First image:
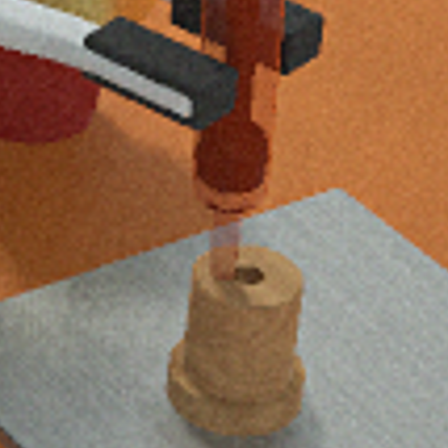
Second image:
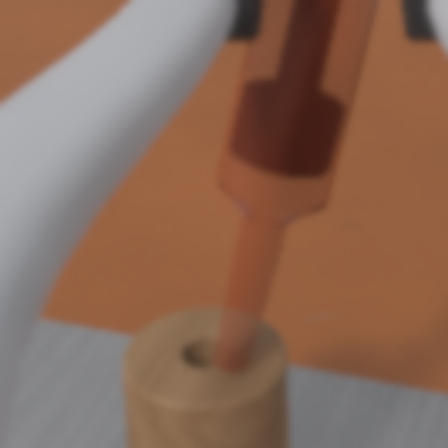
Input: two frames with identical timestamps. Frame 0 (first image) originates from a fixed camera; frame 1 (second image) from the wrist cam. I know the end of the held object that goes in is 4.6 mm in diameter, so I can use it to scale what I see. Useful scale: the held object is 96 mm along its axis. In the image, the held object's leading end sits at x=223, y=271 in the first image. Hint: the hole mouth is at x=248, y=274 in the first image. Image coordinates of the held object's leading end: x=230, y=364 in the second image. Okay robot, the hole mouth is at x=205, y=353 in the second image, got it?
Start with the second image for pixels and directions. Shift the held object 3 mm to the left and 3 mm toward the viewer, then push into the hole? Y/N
No. That move goes the wrong way. Tilt the held object's tail end 13.6 deg to the left and 5.2 deg toward the viewer, pivoting on its bottom. Shift the held object 3 mm to the left and 3 mm away from the viewer. Then slide it straight in.
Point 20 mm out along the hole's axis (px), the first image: x=261, y=164
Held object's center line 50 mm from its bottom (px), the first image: x=240, y=37
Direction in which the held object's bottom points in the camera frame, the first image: [0.05, 0.72, 0.69]
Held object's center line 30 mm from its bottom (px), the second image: x=296, y=86
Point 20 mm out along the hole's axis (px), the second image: x=199, y=179
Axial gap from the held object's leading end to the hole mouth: 1 mm
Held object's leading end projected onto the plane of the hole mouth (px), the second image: x=230, y=369
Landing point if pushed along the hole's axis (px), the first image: x=223, y=275
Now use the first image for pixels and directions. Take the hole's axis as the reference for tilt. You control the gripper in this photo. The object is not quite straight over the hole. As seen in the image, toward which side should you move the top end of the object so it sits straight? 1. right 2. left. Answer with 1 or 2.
1
